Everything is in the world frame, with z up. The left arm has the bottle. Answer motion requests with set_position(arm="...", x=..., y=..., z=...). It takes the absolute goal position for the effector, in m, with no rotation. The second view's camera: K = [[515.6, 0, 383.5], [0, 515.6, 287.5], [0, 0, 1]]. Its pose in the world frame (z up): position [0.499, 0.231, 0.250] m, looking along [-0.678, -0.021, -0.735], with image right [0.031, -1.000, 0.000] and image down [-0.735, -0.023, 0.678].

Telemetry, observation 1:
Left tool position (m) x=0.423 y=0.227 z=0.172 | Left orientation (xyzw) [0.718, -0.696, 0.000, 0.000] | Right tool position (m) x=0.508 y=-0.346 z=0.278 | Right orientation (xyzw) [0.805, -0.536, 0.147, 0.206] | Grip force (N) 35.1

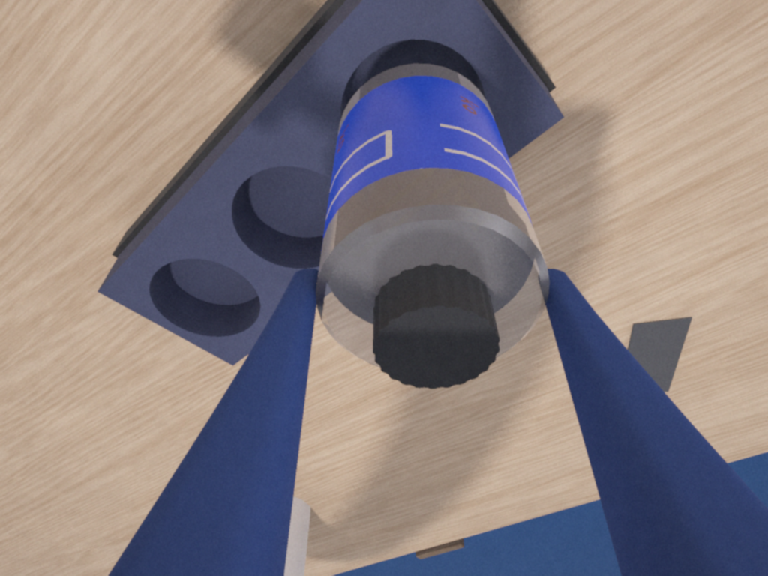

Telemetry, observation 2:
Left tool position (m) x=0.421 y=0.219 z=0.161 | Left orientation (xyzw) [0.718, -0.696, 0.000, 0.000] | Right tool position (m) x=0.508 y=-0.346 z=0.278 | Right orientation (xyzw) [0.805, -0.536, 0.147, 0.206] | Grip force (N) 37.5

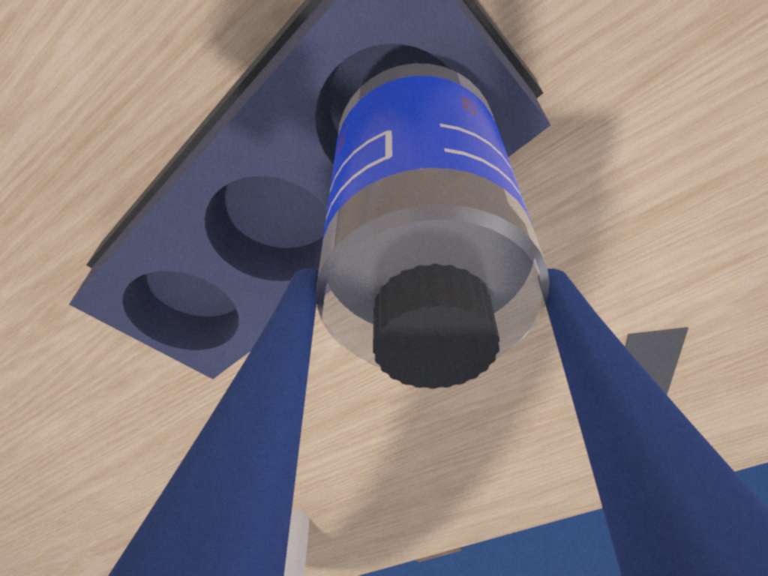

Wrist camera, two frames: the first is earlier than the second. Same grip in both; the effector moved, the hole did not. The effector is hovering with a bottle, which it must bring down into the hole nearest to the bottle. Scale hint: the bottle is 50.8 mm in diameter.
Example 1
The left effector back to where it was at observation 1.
set_position(arm="left", x=0.423, y=0.227, z=0.172)
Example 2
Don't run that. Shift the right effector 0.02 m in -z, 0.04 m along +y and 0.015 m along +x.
set_position(arm="right", x=0.523, y=-0.306, z=0.258)
